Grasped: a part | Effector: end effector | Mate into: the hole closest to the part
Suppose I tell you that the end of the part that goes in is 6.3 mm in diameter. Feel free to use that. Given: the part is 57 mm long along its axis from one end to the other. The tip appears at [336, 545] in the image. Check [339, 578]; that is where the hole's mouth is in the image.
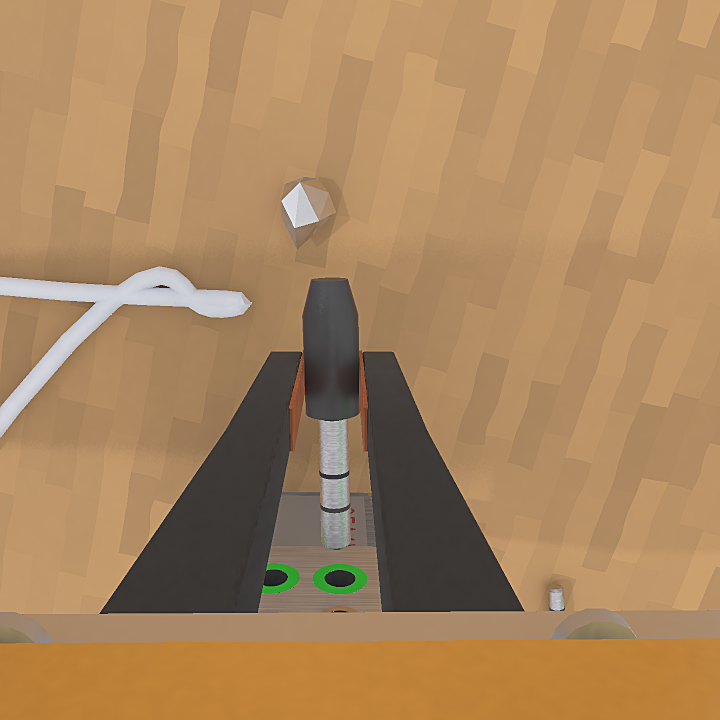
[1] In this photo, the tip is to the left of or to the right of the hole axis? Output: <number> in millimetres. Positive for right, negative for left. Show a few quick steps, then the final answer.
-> Tip at [336, 545], hole at [339, 578]
Gap along the axis ≈ 8.2 mm
Pushed straight in, it lands at [335, 579]
Its miss has a component of 4.3 px left
Scale that way ≈ 4.57 px/mm
Offset = 4.3 / 4.57 = 0.9 mm
=> -0.9

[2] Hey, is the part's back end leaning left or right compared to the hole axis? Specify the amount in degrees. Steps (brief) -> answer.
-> Tip at [336, 545]
50 mm back along its center line: [330, 315]
If it were straight, that would be at [340, 315]
The difference has a component of 9.8 px left
At about 5.06 px/mm, that's 9.8 / 5.06 = 1.9 mm
Its back end leans asin(1.9 / 50) = 2° that way, so its tip points right
=> left, 2°
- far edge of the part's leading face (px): [336, 539]
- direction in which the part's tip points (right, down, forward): [0.02, 0.97, 0.23]
